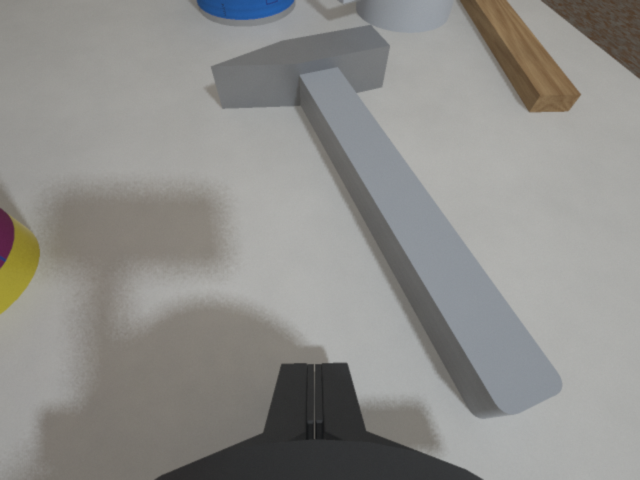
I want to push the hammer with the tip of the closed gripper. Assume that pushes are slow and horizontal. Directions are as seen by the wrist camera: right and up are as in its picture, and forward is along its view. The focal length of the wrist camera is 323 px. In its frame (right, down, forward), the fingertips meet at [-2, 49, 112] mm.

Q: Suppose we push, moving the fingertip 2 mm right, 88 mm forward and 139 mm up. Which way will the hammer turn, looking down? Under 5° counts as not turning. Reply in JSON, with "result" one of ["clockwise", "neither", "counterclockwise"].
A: {"result": "counterclockwise"}

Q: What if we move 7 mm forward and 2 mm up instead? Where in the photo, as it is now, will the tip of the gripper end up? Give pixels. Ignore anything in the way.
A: [314, 366]
